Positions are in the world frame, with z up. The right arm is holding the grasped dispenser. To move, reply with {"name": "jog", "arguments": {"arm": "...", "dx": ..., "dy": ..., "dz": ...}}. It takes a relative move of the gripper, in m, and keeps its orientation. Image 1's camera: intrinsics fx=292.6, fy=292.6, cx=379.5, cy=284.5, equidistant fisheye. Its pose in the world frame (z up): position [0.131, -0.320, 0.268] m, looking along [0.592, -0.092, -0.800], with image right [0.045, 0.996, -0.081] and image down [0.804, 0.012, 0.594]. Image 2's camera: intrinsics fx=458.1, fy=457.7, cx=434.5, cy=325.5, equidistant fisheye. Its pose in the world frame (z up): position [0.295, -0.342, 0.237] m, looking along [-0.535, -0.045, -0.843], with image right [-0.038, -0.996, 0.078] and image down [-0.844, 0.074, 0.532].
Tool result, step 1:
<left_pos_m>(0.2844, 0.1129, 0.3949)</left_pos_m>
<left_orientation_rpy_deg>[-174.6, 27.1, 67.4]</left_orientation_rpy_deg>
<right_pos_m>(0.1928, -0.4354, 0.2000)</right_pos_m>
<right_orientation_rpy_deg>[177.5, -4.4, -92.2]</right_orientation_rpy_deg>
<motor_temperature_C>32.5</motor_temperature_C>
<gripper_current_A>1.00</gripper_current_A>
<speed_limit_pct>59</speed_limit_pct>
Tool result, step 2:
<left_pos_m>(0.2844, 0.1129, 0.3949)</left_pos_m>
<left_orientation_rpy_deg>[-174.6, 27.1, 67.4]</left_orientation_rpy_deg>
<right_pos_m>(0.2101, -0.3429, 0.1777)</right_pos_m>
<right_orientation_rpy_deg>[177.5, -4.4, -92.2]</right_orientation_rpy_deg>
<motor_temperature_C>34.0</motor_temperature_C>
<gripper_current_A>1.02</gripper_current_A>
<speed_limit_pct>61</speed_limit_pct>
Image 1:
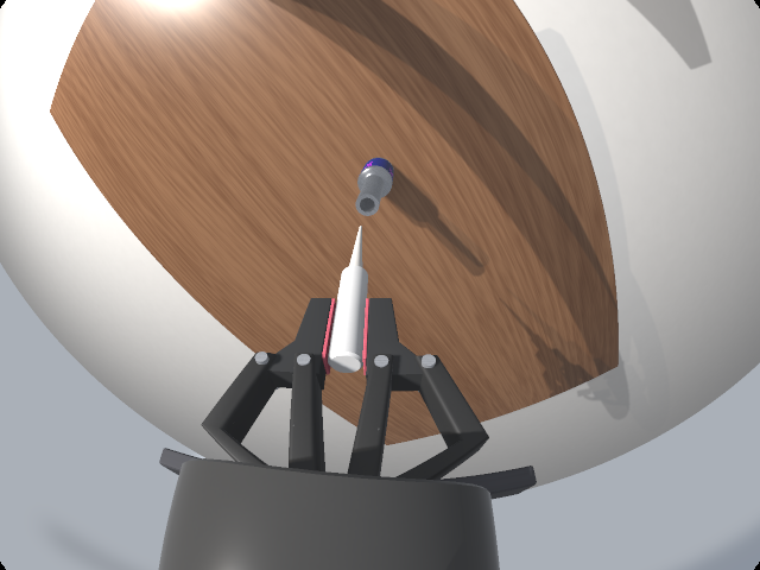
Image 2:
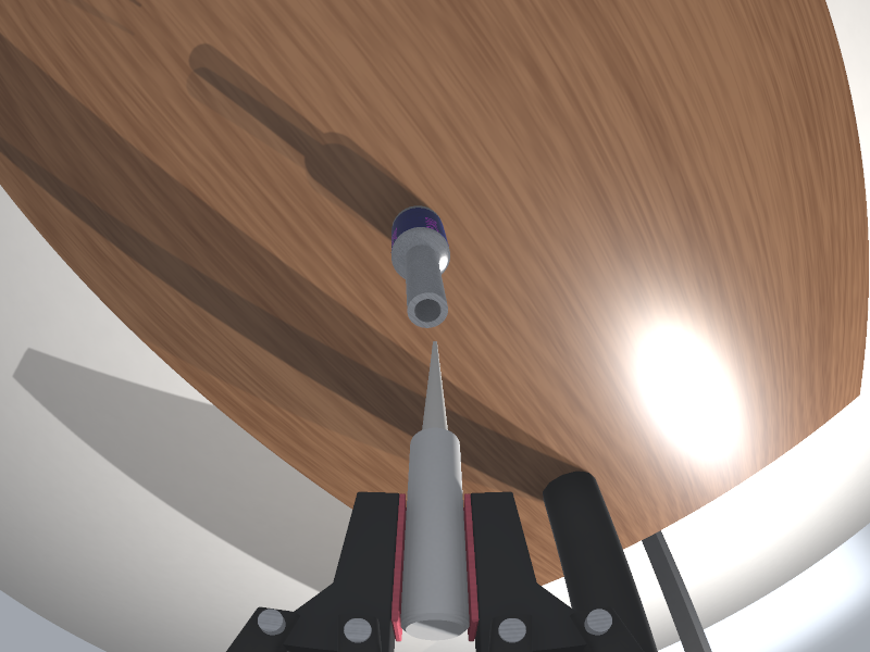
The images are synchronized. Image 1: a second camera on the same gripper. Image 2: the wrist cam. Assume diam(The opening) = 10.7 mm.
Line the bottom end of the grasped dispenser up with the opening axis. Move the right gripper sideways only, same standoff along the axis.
{"name": "jog", "arguments": {"arm": "right", "dx": -0.0035, "dy": 0.0009, "dz": 0.0000}}
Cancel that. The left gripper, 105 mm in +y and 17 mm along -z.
{"name": "jog", "arguments": {"arm": "left", "dx": 0.0000, "dy": 0.1050, "dz": -0.0170}}
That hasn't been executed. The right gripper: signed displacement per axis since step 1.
(0.0173, 0.0925, -0.0223)
